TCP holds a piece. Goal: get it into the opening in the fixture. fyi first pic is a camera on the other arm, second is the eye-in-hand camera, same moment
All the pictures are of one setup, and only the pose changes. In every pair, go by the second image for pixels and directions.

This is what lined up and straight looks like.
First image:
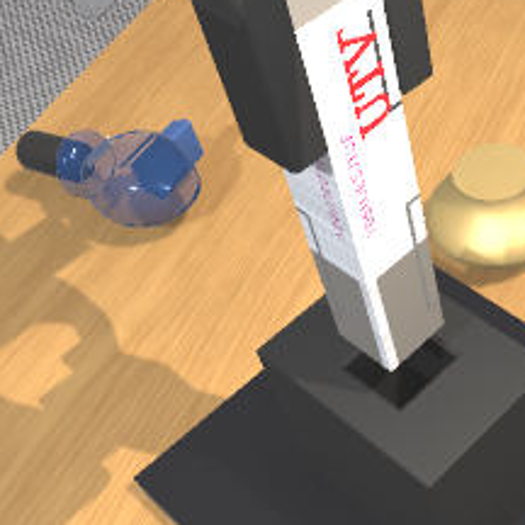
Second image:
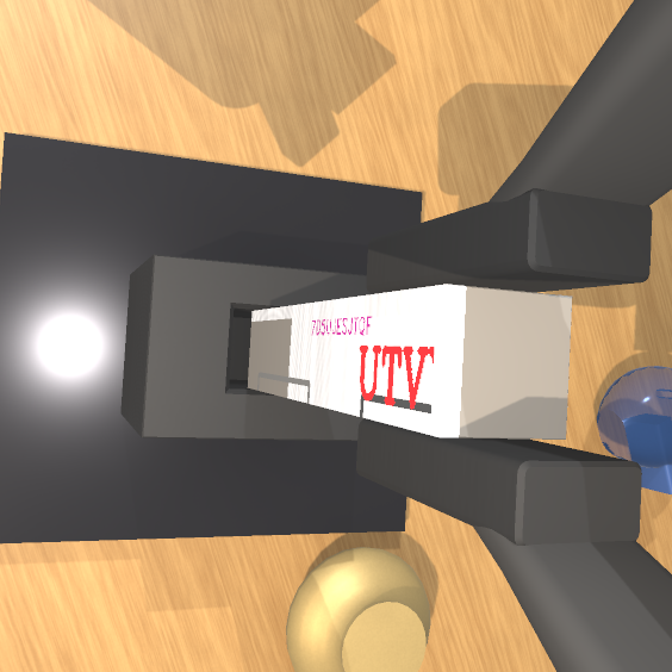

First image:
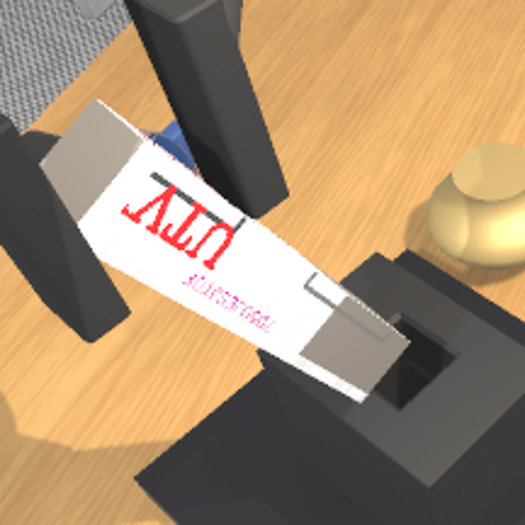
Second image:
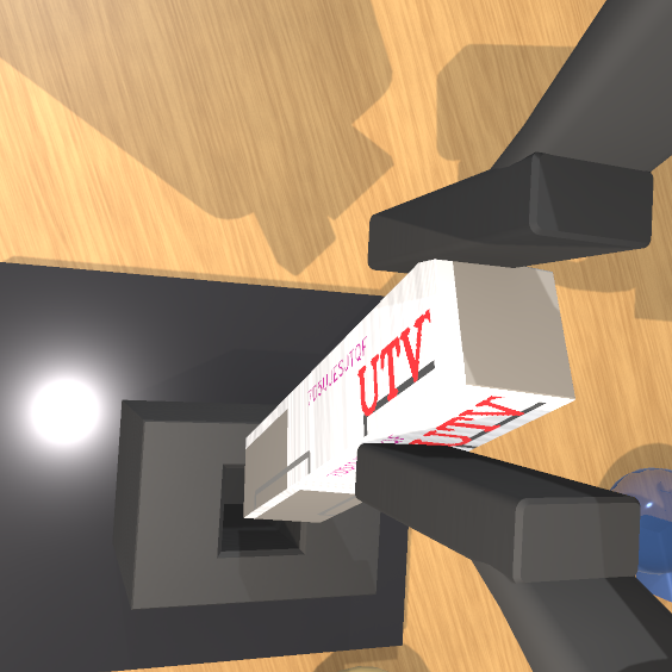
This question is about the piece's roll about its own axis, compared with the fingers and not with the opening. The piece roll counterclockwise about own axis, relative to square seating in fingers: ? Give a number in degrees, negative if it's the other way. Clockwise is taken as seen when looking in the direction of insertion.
-5
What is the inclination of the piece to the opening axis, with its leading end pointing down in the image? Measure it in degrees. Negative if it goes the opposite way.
23
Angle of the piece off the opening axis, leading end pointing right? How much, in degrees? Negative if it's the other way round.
-2
